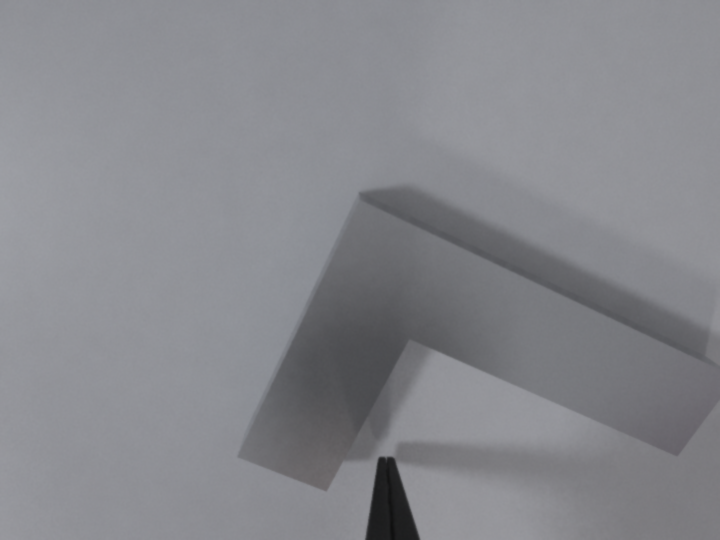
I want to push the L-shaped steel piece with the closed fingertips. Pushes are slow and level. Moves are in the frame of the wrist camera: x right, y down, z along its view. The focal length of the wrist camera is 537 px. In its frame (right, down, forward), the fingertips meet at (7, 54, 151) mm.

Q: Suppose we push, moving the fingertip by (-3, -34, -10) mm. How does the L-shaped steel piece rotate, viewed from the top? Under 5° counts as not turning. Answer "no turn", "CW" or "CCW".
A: CW
